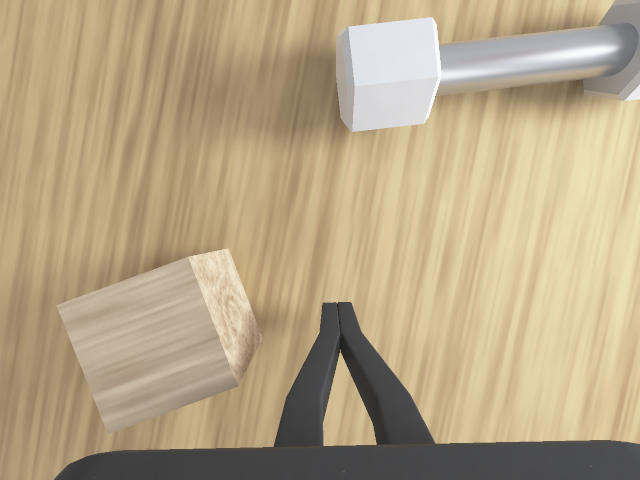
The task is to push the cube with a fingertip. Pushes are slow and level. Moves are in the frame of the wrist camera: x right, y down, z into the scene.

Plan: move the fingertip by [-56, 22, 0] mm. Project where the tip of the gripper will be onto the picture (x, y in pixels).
[235, 351]

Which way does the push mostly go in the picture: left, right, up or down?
left

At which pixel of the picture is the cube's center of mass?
[179, 324]

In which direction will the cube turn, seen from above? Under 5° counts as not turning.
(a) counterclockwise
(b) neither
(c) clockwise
c

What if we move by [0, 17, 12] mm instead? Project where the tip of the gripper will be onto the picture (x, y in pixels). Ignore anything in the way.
[335, 335]

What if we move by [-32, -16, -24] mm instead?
[271, 289]

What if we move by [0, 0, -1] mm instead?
[337, 312]
